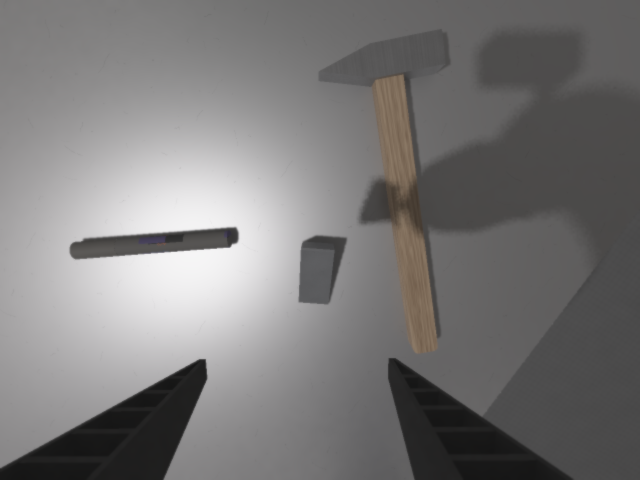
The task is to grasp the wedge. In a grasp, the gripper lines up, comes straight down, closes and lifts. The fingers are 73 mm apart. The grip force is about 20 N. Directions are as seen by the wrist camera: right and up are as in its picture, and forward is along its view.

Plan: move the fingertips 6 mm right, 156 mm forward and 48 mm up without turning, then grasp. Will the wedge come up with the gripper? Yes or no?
Yes
